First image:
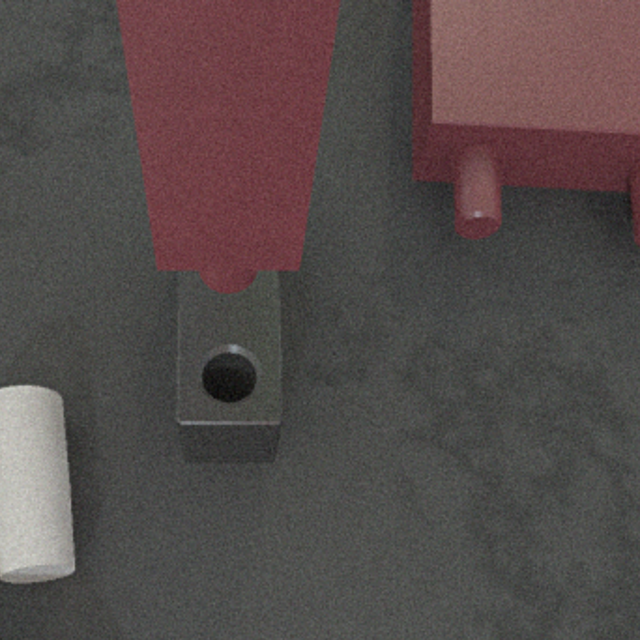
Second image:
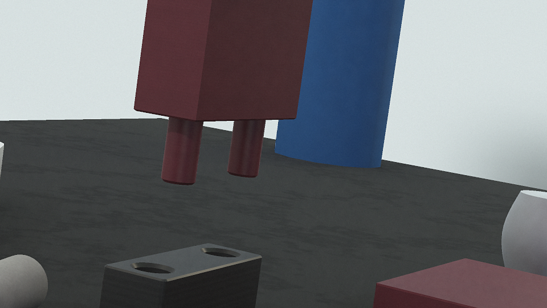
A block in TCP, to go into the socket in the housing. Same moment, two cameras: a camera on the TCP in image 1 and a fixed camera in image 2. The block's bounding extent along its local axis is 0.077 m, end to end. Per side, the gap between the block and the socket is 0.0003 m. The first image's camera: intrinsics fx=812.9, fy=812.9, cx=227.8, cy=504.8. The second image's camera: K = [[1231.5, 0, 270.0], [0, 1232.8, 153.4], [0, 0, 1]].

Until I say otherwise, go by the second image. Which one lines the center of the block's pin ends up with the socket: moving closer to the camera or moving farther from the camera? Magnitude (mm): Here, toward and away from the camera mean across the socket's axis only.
closer, 5.6 mm
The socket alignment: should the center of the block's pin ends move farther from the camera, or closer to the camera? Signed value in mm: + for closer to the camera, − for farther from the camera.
+5.6
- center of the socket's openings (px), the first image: (229, 282)
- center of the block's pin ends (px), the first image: (228, 168)
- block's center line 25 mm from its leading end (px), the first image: (228, 11)
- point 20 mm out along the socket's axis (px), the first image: (229, 202)
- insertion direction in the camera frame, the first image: [0.00, 0.28, 0.96]
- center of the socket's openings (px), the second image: (188, 259)
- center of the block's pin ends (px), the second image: (211, 178)
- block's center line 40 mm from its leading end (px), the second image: (234, 8)
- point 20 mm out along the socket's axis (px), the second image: (199, 174)
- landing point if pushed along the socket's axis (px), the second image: (201, 256)
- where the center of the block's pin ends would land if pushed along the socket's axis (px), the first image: (228, 247)
